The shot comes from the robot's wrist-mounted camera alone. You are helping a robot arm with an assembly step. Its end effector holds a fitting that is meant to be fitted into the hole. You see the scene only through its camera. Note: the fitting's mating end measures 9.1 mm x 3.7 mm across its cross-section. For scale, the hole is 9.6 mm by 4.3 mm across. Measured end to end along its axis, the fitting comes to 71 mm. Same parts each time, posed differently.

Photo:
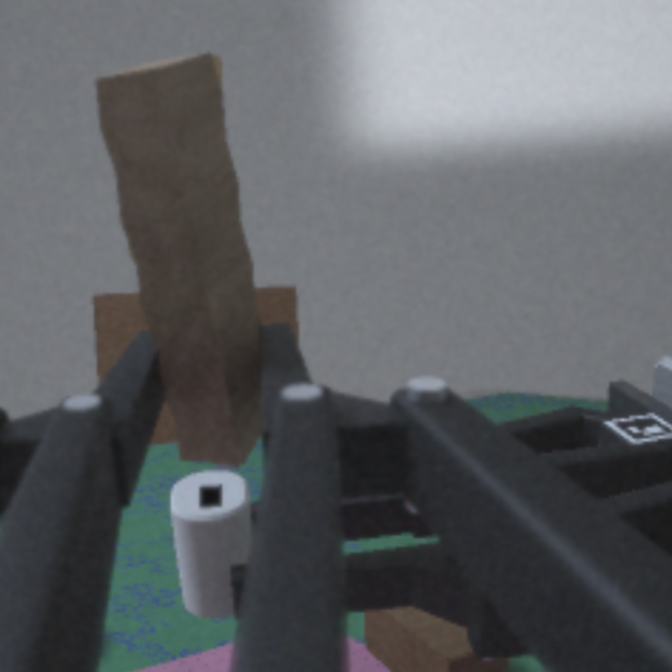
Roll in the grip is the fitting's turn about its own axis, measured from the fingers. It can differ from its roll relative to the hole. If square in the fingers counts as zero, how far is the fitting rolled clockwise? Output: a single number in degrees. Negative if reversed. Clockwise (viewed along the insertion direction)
+20

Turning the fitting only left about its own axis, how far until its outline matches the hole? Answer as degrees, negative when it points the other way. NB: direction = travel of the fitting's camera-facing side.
-24

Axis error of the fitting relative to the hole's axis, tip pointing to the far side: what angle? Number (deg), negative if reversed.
+11
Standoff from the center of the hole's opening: 8.0 mm

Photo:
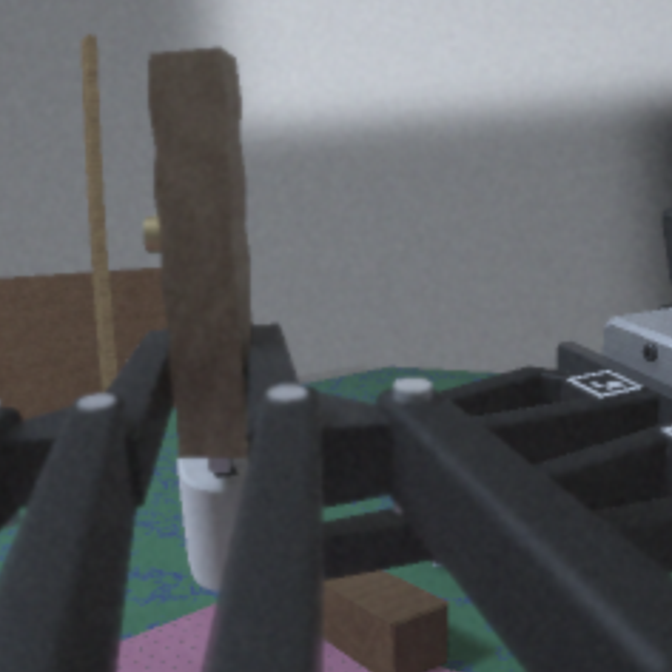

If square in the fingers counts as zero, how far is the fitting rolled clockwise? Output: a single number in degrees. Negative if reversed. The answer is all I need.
+6

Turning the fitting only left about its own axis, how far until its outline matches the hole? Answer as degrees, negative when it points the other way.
-19

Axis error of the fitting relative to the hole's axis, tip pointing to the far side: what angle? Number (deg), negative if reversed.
0
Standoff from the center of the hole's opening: 1.6 mm

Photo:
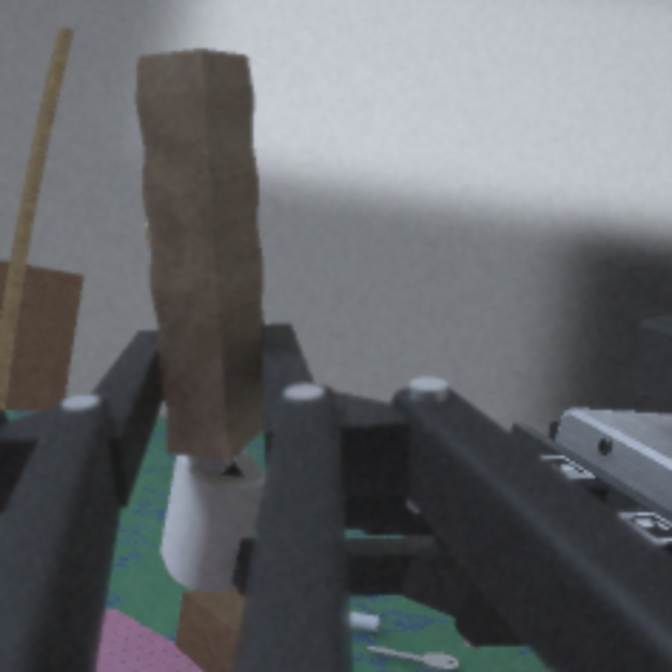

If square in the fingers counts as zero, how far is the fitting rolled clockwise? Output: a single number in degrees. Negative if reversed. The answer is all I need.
+23

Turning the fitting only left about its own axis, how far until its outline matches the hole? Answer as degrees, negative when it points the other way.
-41

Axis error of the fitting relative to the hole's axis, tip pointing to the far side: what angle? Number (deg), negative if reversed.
+4
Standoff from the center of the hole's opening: 1.2 mm

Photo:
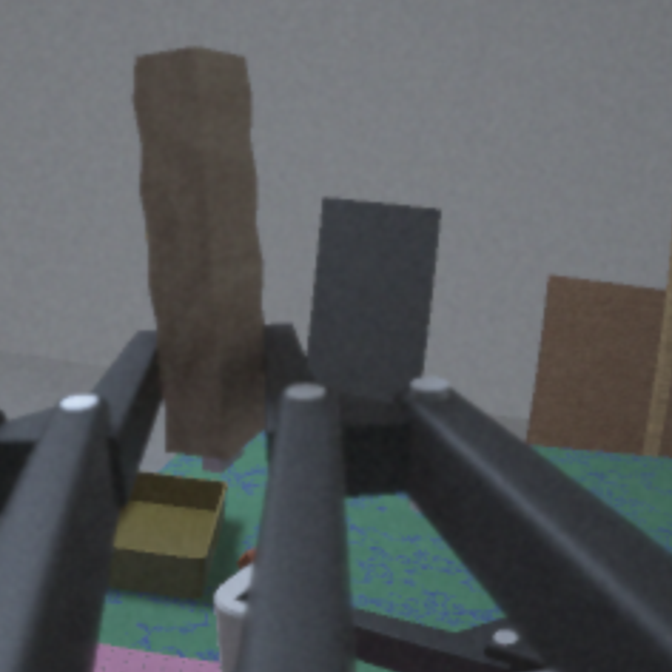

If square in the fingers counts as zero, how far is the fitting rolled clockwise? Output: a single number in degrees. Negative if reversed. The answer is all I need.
+24

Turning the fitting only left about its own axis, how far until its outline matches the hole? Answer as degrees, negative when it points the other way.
+10

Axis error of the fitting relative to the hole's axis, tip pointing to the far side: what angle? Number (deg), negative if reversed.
-1
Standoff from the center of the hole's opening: 28.7 mm

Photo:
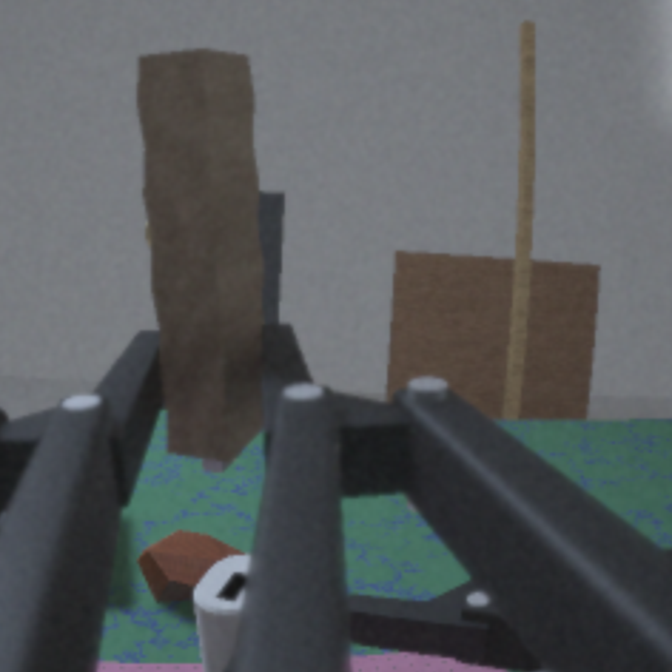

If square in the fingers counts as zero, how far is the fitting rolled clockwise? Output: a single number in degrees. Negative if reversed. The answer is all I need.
+22

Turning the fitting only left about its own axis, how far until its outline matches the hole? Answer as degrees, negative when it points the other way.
0

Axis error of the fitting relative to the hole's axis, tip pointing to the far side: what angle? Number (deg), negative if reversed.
0
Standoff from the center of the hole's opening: 27.7 mm

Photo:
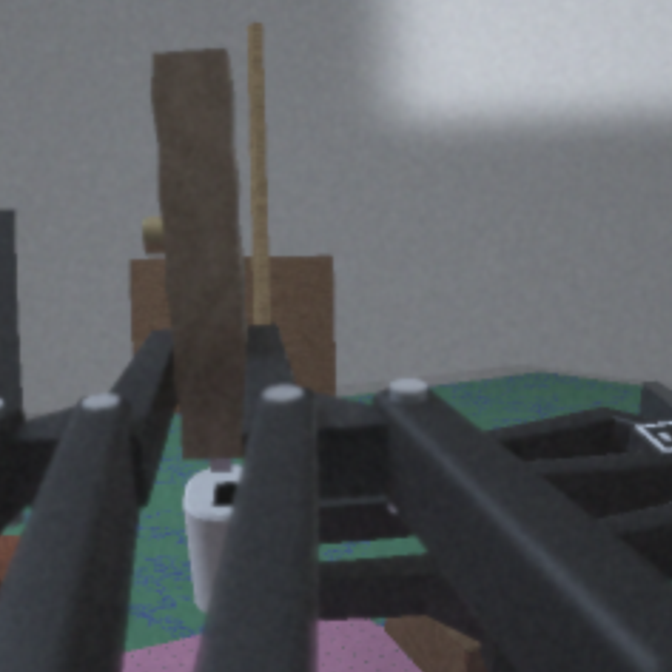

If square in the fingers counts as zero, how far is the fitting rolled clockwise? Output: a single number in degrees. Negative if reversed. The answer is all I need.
0

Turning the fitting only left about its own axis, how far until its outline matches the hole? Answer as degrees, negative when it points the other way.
0

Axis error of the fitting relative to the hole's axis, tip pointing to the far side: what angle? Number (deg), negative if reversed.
0
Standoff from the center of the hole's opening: 6.6 mm
